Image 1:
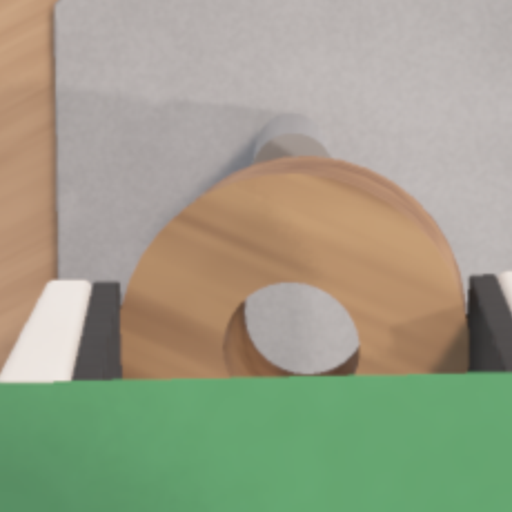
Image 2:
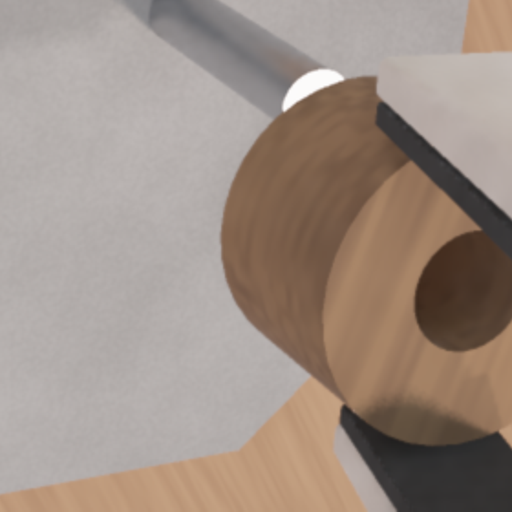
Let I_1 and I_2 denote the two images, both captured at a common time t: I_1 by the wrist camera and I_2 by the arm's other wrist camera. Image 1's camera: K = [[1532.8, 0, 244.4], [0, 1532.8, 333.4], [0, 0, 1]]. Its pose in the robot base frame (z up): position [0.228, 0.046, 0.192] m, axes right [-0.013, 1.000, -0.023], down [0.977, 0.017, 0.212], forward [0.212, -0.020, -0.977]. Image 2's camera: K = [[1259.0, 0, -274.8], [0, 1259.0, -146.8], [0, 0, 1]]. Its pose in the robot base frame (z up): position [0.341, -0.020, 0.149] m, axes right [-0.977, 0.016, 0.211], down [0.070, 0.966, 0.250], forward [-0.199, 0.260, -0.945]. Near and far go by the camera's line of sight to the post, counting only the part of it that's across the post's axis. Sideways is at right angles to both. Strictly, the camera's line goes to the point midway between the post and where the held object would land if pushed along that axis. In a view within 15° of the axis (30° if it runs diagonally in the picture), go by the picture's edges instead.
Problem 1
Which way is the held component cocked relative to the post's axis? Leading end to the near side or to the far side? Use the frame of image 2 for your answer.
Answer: far side
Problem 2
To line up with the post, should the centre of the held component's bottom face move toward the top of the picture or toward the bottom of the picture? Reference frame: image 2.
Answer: up
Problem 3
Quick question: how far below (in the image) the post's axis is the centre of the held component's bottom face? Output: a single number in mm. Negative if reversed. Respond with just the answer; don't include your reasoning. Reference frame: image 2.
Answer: 8
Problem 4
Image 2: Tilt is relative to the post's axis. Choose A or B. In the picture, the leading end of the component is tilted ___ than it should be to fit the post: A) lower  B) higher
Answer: A
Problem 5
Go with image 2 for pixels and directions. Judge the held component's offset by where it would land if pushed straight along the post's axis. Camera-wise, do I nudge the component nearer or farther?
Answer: farther
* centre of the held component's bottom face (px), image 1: x=306, y=313
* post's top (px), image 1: x=293, y=174
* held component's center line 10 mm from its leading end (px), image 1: x=296, y=336
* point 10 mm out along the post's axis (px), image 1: x=293, y=186
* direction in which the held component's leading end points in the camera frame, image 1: [0.12, -0.21, 0.97]
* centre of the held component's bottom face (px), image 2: x=351, y=216
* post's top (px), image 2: x=316, y=104
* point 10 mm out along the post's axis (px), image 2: x=376, y=145
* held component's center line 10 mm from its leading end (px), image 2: x=425, y=263
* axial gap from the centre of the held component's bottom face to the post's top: 20 mm
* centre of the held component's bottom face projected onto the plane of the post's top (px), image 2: x=232, y=125
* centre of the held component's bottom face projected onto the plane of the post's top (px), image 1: x=303, y=276
